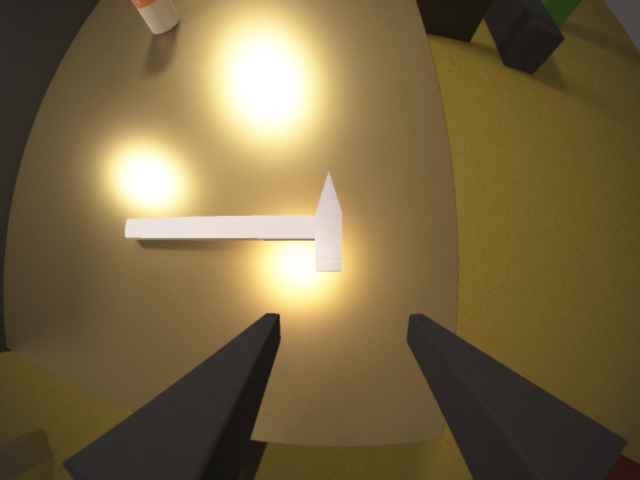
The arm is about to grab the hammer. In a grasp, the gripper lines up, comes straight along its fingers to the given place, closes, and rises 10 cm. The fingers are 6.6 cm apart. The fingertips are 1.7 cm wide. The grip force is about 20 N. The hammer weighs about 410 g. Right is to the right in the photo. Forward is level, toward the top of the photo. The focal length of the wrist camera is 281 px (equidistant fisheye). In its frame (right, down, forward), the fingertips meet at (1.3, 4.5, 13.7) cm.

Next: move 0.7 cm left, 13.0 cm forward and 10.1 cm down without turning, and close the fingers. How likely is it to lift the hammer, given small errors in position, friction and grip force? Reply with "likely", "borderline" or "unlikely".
unlikely
